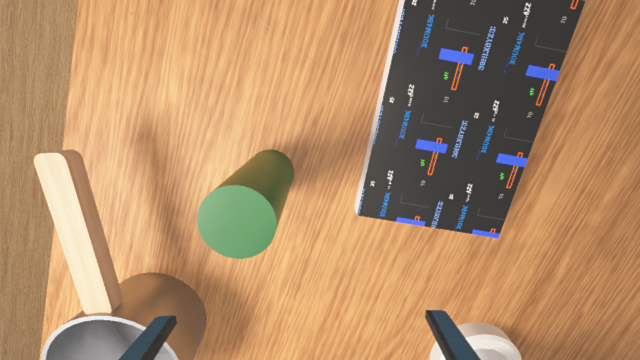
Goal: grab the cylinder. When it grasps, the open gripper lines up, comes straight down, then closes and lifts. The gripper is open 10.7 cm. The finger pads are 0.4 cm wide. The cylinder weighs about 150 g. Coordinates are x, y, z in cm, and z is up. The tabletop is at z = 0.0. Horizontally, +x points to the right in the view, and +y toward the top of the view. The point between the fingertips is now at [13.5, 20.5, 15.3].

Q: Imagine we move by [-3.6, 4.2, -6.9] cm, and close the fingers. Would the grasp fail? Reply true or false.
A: true

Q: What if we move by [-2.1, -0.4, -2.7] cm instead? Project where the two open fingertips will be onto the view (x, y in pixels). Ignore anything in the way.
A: [162, 287] and [366, 282]

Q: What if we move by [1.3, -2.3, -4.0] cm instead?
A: [236, 302] and [419, 298]

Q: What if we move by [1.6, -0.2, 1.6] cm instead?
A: [199, 352] and [480, 346]

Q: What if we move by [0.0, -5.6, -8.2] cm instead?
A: [237, 302] and [379, 299]

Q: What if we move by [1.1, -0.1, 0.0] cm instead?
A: [203, 320] and [451, 314]

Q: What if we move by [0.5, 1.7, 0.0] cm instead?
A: [183, 283] and [440, 278]

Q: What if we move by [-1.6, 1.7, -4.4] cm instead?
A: [180, 237] and [371, 233]

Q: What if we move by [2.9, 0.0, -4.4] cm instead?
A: [263, 263] and [448, 259]
